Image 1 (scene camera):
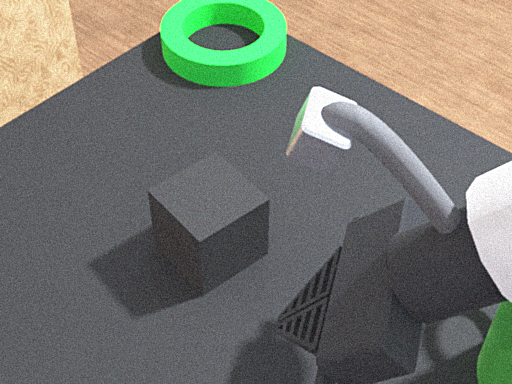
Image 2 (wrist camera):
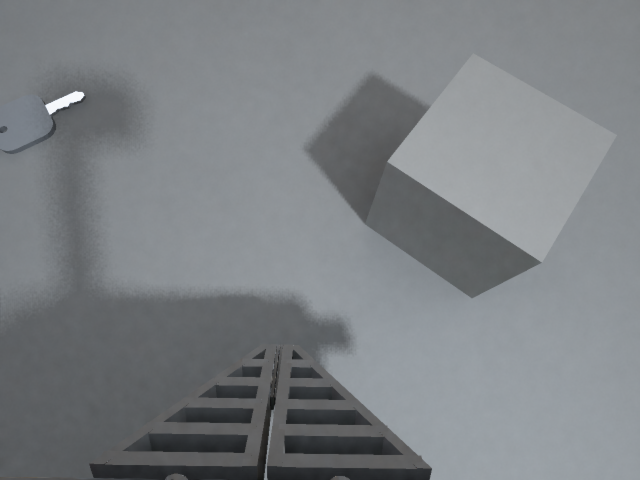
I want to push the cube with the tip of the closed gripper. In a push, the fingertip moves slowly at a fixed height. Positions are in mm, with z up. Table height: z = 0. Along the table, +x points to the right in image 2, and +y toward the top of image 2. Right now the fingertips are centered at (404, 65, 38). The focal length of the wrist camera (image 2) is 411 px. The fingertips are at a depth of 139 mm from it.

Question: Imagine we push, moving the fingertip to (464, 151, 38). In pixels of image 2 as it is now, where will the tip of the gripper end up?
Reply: (435, 135)

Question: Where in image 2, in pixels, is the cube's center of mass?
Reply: (472, 186)

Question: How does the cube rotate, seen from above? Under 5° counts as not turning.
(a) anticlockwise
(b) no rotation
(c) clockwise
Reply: c
